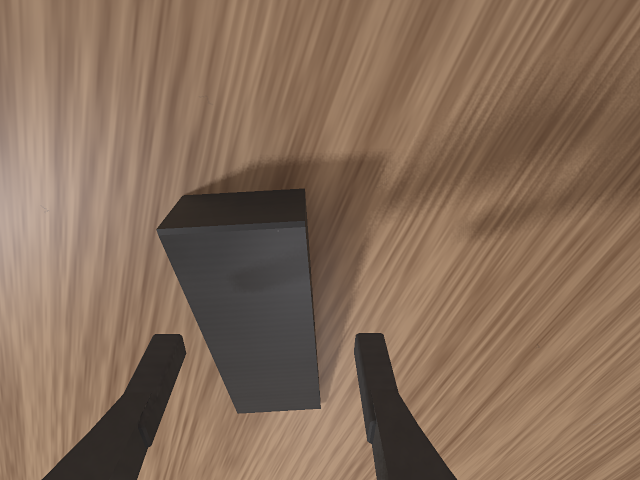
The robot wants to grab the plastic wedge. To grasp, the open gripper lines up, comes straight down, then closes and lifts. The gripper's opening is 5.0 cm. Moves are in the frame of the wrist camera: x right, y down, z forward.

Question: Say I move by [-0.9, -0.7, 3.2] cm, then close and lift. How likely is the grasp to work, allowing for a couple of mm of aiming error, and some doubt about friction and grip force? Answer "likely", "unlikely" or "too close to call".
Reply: likely

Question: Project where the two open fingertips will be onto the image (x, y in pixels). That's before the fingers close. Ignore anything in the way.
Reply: [193, 301] and [323, 301]

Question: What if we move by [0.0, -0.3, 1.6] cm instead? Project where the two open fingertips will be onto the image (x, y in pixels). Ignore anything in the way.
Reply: [203, 321] and [349, 321]

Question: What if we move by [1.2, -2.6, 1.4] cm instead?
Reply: [236, 253] and [385, 254]

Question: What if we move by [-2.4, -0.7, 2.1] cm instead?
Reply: [138, 307] and [281, 307]

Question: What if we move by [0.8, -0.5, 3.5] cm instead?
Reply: [238, 303] and [365, 303]

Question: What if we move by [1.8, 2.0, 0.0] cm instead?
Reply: [244, 412] and [412, 409]
